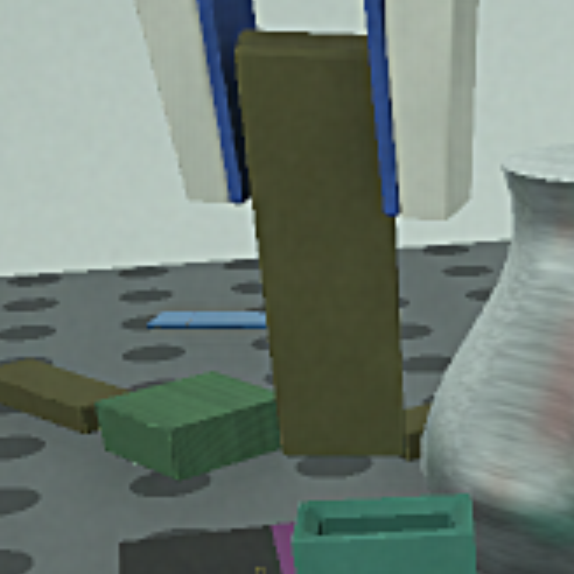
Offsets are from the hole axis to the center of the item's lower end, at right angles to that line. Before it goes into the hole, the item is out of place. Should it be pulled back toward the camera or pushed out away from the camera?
Pulled back

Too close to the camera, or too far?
Too far.

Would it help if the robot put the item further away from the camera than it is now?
No

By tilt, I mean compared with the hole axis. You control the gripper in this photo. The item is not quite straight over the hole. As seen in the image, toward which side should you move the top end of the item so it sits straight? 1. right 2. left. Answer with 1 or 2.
2

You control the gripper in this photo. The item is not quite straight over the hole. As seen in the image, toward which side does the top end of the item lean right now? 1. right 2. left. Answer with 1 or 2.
1

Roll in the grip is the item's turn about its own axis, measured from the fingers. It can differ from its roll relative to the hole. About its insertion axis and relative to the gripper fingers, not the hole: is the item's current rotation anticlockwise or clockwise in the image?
anticlockwise

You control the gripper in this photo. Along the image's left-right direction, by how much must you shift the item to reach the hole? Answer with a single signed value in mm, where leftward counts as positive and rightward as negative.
-4.6 mm

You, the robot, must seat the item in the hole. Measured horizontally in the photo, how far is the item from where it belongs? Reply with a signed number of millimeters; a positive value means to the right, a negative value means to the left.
-4.6 mm

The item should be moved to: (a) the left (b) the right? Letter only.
b

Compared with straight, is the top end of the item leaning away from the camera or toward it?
Toward

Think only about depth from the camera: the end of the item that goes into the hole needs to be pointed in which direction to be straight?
Toward the camera
